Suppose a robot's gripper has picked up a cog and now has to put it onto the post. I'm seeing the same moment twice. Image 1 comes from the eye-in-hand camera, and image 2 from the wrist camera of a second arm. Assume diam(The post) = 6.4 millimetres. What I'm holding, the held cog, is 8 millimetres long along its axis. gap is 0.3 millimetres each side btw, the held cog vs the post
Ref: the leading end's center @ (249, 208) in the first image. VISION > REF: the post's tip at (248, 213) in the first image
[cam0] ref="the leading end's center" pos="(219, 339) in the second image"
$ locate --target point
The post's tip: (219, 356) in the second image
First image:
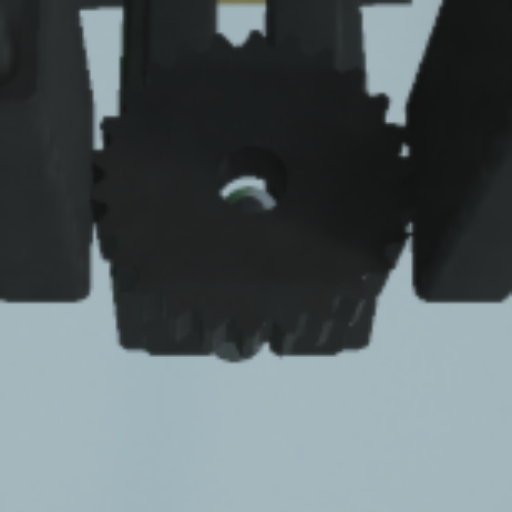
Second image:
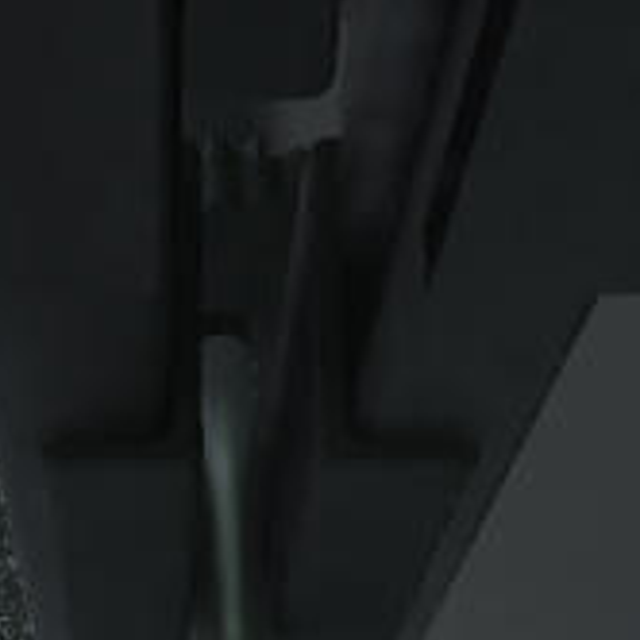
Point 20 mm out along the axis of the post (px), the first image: (253, 169)
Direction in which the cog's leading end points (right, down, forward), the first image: [0.02, 0.27, 0.96]
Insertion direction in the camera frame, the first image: [0.04, 0.10, 0.99]
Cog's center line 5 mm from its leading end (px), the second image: (216, 301)
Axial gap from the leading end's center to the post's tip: 3 mm
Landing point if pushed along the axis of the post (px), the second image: (219, 357)
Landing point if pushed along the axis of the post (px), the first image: (248, 214)
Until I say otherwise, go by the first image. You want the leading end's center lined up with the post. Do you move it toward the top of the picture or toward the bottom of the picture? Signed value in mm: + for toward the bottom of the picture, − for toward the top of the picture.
0
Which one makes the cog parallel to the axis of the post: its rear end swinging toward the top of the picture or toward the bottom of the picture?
Down
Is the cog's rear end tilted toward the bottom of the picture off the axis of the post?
No
